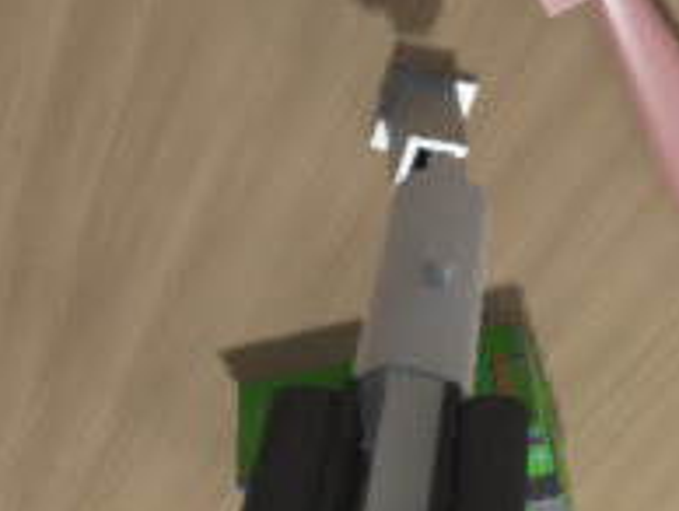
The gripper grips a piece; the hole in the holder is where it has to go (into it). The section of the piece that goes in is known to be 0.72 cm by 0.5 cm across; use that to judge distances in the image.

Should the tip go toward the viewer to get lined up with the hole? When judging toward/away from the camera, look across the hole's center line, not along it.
no
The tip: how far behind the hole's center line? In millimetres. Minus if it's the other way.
-6
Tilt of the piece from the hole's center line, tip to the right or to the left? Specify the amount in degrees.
right, 8.7 degrees
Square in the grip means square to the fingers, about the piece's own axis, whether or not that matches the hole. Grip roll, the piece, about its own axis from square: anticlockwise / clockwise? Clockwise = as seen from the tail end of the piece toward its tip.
clockwise
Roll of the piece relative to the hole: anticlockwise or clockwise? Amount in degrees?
anticlockwise, 2.4 degrees
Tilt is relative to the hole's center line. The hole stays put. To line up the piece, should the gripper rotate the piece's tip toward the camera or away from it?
Rotate the tip 12.8° toward the camera.
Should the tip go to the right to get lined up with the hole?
no
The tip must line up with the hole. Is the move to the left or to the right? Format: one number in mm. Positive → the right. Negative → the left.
-2
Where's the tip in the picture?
(443, 175)
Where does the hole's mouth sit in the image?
(429, 170)
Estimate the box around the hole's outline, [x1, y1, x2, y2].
[402, 146, 456, 193]
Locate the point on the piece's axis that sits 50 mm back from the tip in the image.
(405, 425)
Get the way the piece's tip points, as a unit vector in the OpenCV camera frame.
[0.05, -0.70, 0.72]
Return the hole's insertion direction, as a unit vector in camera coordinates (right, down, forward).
[-0.11, -0.83, 0.55]
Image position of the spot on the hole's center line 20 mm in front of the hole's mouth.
(441, 274)
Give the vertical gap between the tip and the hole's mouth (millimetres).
7 mm
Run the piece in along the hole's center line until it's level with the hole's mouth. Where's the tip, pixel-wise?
(439, 139)
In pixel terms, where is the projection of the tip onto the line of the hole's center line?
(433, 206)
